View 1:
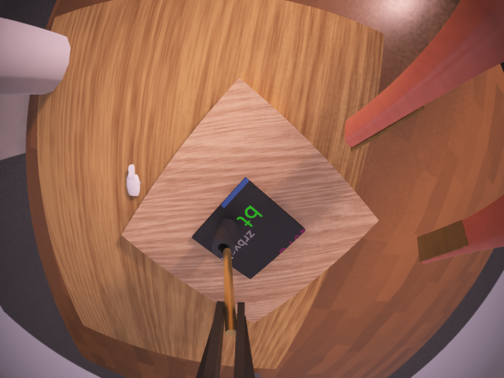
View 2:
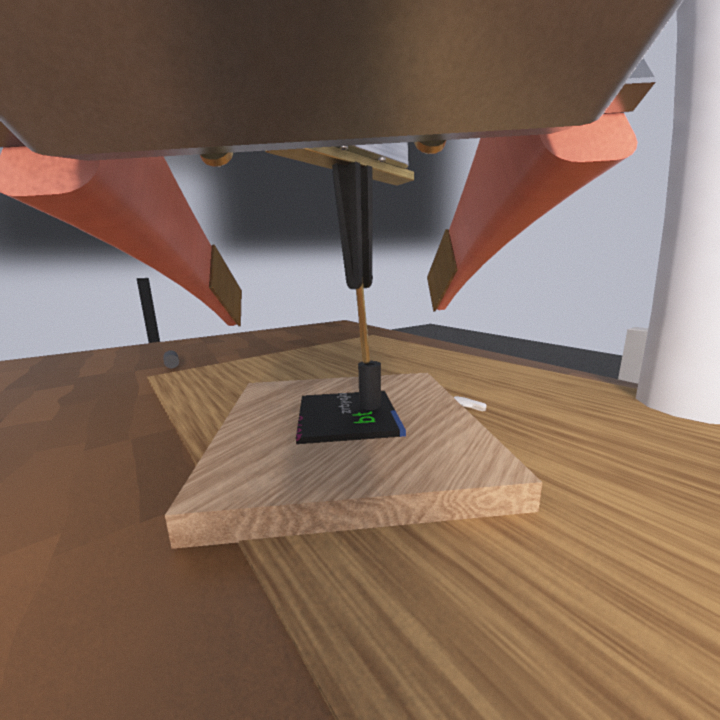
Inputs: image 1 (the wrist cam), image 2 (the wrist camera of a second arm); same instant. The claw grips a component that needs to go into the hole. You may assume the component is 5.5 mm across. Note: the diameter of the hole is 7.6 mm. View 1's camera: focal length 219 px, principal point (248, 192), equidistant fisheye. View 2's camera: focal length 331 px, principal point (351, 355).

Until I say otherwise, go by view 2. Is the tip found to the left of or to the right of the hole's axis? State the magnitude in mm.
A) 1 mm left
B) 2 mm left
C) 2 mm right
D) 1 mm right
B
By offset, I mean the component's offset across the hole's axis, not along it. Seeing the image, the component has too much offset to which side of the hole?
The left
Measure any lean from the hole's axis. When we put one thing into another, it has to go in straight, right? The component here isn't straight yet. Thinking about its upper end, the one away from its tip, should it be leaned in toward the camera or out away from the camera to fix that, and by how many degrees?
Out away from the camera, 5 degrees.
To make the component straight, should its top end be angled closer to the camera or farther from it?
It should be angled farther from the camera.
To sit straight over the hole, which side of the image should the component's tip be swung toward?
Left
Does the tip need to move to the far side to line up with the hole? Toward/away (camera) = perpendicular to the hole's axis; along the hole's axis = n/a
Yes
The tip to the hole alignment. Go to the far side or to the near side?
Far side
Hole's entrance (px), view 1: (223, 248)
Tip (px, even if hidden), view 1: (227, 249)
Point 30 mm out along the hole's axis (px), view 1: (218, 275)
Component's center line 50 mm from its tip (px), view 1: (229, 300)
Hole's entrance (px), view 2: (369, 363)
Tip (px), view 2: (366, 363)
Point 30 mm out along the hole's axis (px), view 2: (368, 323)
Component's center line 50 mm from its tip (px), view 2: (360, 295)
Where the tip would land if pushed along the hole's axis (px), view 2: (366, 364)
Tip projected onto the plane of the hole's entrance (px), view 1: (227, 249)
